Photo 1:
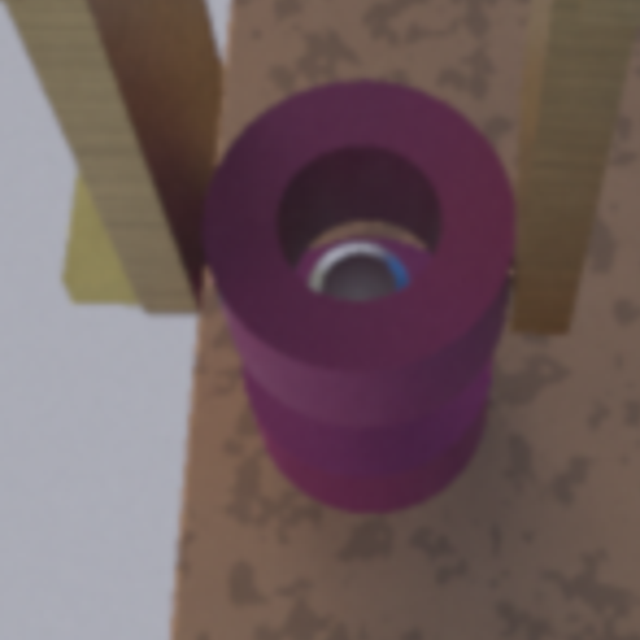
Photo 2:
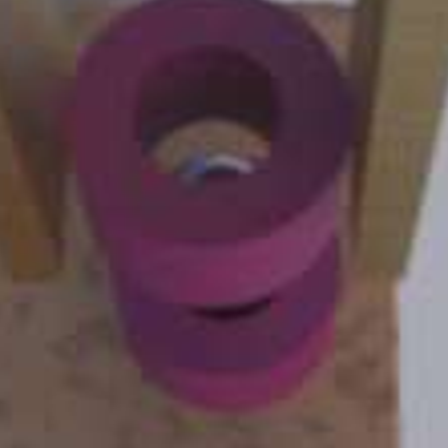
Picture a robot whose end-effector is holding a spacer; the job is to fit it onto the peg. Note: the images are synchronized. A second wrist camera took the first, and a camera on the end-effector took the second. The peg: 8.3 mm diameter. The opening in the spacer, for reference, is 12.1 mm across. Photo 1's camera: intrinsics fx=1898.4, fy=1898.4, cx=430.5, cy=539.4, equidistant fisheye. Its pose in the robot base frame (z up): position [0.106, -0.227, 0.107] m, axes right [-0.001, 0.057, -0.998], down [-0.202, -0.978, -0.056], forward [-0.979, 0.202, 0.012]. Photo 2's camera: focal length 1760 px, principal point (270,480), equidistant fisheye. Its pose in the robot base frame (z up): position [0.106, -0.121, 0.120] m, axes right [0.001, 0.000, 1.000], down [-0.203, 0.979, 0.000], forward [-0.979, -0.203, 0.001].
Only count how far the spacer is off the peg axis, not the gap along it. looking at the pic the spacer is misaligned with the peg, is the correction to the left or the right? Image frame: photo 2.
to the right
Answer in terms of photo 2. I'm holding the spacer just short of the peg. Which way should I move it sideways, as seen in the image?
Right.
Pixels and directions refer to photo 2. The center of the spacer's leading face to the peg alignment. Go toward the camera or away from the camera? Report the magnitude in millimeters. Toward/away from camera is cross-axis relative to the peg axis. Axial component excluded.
Toward, 0.8 mm
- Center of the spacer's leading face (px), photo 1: (366,291)
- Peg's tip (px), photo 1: (358,287)
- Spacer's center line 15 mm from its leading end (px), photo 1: (359,224)
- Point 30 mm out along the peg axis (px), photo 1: (342,138)
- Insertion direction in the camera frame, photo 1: [0.00, 0.20, 0.98]
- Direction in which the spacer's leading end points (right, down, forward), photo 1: [0.00, 0.20, 0.98]
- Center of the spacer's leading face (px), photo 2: (212,184)
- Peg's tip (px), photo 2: (221,195)
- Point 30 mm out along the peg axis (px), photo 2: (210,48)
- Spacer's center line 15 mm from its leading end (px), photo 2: (207,116)
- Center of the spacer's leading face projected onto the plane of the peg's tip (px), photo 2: (212,188)
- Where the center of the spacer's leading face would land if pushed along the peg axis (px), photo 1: (367,295)
